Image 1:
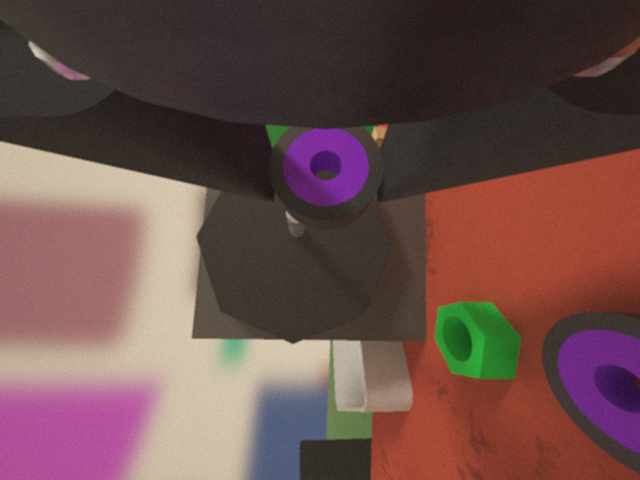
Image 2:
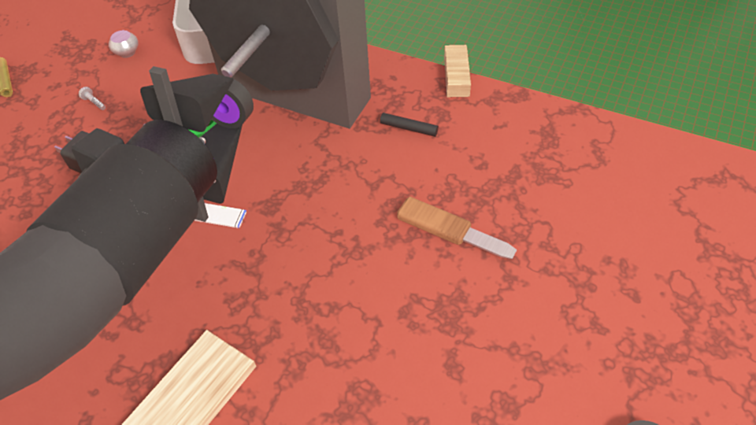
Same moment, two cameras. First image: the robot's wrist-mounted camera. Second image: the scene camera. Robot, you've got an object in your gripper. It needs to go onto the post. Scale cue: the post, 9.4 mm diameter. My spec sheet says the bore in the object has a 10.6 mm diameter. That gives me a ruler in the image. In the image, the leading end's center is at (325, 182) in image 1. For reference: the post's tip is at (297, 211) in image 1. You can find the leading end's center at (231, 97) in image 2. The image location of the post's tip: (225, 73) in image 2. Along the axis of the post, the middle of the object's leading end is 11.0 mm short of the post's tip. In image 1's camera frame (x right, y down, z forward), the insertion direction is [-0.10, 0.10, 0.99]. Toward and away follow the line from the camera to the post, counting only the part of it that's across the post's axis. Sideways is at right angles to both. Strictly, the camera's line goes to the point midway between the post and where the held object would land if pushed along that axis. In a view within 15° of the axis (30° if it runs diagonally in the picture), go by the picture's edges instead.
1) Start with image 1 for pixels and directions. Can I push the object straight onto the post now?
No. Tilt the object's tail end 8 degrees to the right and 3 degrees toward the viewer, pivoting on its leading end. Move the object 9 mm to the left and 11 mm toward the viewer. Then push it straight on.
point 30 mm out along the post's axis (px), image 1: (297, 187)
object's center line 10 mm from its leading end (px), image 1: (325, 170)
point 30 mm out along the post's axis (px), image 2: (202, 99)
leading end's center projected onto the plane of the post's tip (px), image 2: (239, 87)
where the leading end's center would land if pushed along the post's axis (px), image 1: (322, 192)
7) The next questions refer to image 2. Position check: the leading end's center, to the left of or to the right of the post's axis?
right
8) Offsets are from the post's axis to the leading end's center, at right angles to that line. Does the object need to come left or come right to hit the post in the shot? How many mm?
Left, 14 mm
